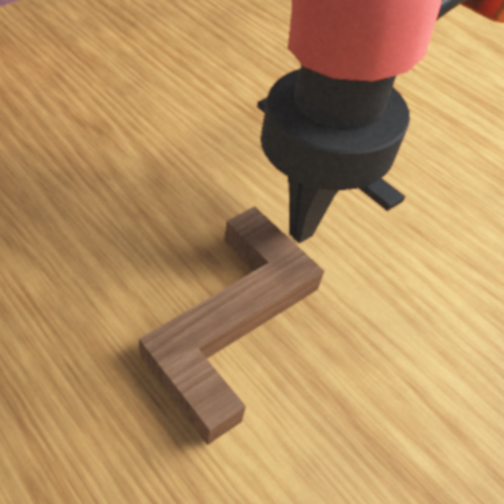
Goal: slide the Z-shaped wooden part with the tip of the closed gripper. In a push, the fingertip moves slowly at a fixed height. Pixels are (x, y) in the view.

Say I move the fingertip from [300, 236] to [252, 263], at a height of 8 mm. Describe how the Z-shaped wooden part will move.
It slides, and turns counterclockwise by about 5° (seen from above).
